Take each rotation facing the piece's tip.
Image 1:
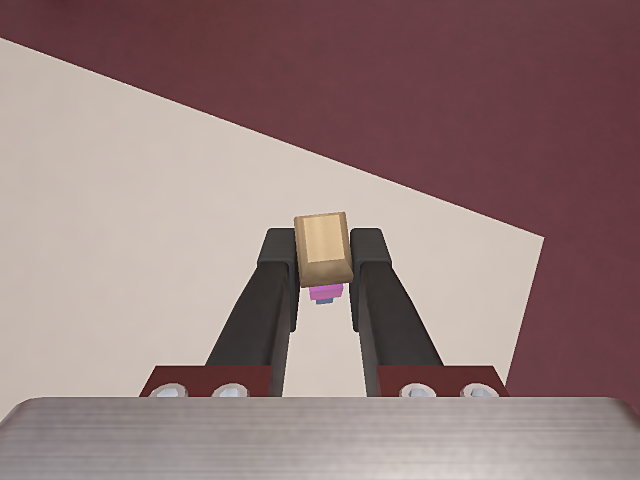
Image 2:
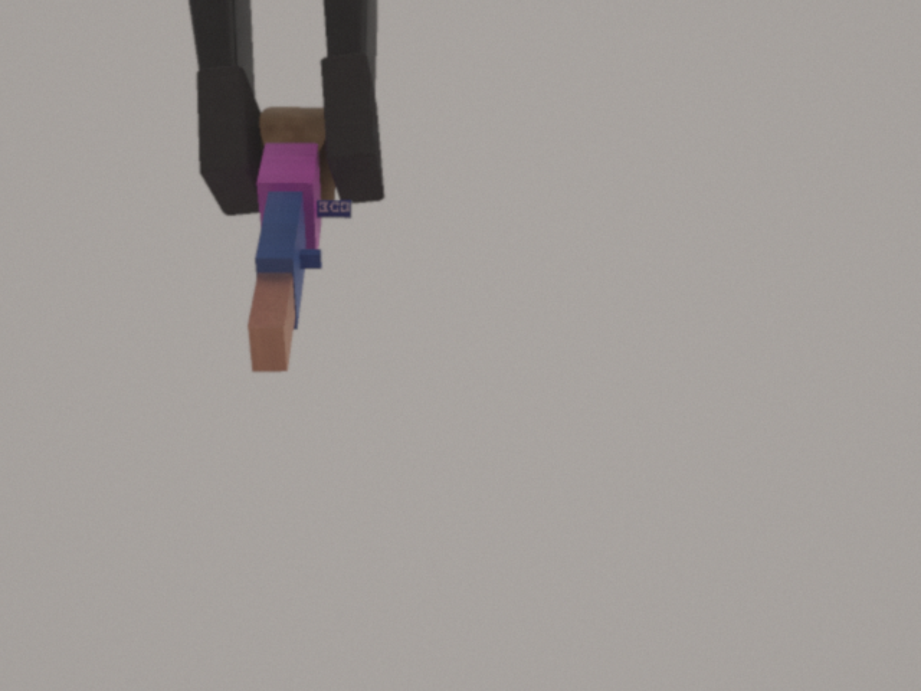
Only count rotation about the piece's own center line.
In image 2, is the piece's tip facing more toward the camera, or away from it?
toward
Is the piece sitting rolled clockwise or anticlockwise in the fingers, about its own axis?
clockwise
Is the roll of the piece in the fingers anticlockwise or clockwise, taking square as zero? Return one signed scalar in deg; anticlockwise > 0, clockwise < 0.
-6
